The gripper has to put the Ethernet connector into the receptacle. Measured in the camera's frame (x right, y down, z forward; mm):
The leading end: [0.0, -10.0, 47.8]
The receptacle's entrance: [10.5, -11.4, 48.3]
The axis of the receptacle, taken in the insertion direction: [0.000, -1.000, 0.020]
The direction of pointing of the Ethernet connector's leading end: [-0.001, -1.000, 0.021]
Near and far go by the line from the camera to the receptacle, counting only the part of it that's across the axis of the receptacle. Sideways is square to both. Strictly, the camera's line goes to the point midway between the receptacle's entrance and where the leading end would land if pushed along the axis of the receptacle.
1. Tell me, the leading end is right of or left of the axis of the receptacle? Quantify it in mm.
left, 10.4 mm
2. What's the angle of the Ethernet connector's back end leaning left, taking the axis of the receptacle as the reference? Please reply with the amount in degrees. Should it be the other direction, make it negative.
0.0
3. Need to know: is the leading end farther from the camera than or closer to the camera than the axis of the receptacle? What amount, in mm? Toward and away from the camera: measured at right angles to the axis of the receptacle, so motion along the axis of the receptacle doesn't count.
closer, 1.6 mm
